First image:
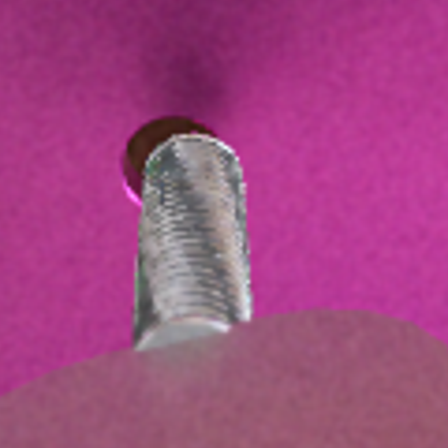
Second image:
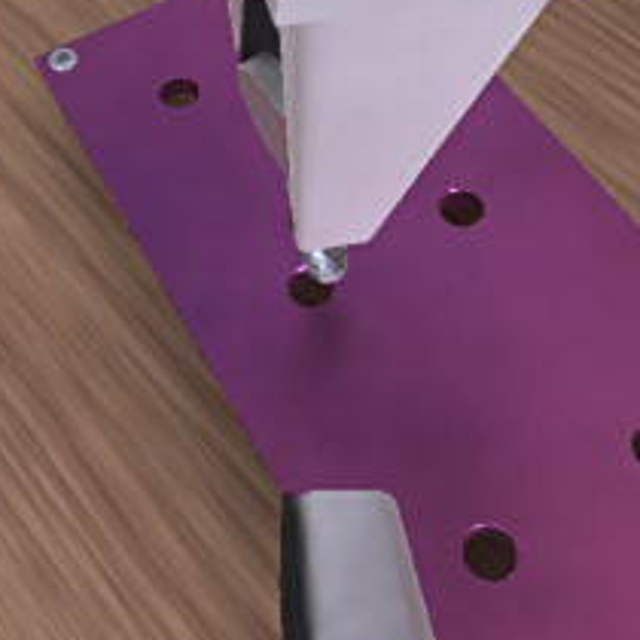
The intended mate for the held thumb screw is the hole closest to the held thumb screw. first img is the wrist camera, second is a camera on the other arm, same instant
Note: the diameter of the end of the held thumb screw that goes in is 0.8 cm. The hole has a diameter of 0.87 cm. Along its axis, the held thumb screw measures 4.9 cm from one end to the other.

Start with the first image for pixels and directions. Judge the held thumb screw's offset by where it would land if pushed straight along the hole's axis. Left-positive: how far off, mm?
-1.6 mm
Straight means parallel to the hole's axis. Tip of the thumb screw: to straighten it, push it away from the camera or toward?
Away
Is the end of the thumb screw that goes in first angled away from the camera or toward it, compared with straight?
toward
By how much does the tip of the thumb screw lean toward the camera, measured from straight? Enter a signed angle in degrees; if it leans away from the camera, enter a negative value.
5.1°
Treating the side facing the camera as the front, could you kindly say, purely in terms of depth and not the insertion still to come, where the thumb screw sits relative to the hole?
In front of it
